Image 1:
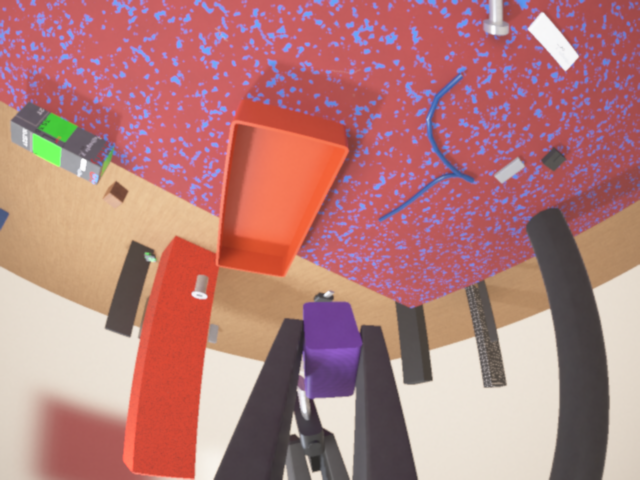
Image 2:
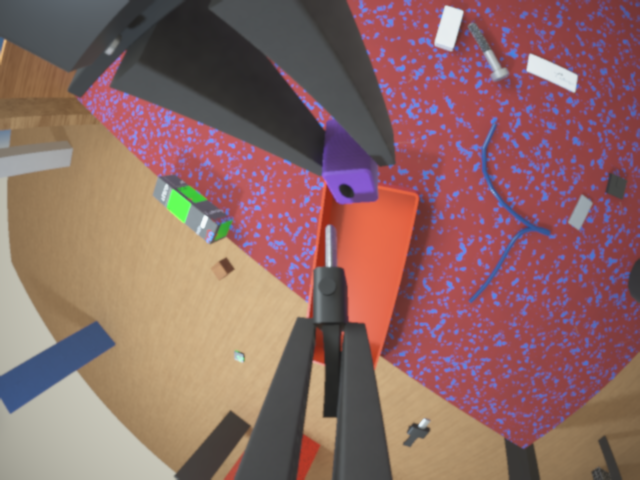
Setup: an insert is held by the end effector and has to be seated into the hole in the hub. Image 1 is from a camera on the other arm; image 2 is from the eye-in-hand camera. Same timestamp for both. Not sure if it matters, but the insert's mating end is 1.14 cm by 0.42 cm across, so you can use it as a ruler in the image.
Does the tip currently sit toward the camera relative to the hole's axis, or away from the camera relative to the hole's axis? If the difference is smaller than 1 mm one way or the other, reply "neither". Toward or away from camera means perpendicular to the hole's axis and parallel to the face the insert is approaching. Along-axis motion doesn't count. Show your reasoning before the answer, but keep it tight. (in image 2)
Image 2: tip at (331, 230), hole at (346, 191)
Image 1: tip at (301, 382), hole at (320, 371)
Let g be the gap along the axis, d the offset away from image 2's camera, and s the offset to the right in image 2
s ≈ -5.4 mm
In image 2 it looks 16.1 mm out along the axis: 0.89 g + 0.46 d + 0.01 s = 16.1
In image 1 it looks 5.5 mm out along the axis: 0.68 g - 0.68 d - 0.27 s = 5.5
Solving: g = 14.0 mm, d = 8.0 mm
Final answer: Away

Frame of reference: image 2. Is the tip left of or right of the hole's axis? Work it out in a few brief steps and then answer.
Tip at (331, 230), hole at (346, 191)
Gap along the axis ≈ 14.0 mm
Pushed straight in, it lands at (333, 199)
Its miss has a component of 13.2 px left
Scale that way ≈ 2.45 px/mm
Offset = 13.2 / 2.45 = 5.4 mm
Final answer: Left

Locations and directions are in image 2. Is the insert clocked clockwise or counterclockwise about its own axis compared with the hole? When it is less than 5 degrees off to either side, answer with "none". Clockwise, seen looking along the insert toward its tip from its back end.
Clockwise

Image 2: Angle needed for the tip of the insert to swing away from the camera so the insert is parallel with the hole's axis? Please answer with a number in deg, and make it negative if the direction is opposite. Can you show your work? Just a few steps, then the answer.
If it were straight, the insert would be seen about 70° from end-on
It's seen about 65° from end-on
Its back end leans 70 - 65 = 5° toward the camera, so its tip points away from the camera
Final answer: -5

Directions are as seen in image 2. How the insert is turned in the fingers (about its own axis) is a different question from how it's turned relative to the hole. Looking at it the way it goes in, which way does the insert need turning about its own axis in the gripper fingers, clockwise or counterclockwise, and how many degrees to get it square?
7° clockwise

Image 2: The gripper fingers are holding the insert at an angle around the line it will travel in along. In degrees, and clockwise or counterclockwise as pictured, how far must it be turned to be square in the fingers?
7 degrees, clockwise

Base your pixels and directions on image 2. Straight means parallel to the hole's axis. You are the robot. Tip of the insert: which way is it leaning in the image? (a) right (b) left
b
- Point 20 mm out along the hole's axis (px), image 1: (318, 401)
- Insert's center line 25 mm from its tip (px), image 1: (306, 417)
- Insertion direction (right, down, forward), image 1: [0.04, -0.93, -0.36]
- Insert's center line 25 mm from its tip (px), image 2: (332, 291)
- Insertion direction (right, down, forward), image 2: [0.06, -0.95, 0.32]
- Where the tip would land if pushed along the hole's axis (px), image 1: (301, 361)

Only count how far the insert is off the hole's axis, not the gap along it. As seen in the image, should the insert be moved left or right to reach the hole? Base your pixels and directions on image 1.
Right

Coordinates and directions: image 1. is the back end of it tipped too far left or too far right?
right
